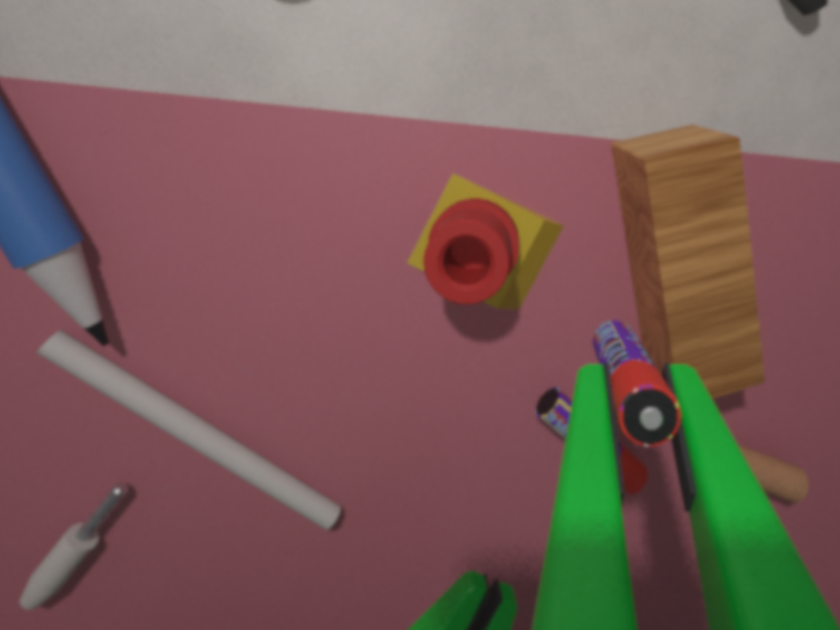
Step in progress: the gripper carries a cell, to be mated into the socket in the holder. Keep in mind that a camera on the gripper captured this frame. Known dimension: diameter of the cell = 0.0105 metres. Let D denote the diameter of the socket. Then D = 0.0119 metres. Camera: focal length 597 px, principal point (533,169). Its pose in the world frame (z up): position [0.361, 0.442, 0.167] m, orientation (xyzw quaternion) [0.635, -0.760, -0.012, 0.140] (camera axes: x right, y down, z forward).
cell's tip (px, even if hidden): (614,341)
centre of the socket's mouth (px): (466,262)
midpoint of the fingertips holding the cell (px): (634,372)
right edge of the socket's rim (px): (490,262)
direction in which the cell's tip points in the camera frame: [0.00, 0.00, 1.00]
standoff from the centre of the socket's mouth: 5 mm
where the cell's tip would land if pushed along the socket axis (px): (611,334)
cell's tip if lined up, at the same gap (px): (464,267)
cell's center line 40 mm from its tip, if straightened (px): (645,429)
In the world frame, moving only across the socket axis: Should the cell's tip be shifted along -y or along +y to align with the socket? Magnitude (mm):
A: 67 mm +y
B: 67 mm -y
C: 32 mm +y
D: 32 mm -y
C
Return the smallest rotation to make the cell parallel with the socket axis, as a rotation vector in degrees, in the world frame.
[-1, -5, 1]
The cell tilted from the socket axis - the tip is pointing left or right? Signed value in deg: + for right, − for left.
-0.3
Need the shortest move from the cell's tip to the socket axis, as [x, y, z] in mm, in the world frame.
[23.5, 31.8, -8.9]
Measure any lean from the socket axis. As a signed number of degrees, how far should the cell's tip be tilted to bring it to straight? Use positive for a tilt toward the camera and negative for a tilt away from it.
+5.7°
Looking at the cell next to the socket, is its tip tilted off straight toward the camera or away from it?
Its tip is tilted off away from the camera.
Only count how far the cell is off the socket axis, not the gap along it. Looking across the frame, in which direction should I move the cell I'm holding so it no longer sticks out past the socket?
To the left.
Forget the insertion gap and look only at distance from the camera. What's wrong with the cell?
Too far from the camera.
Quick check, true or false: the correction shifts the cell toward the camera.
True
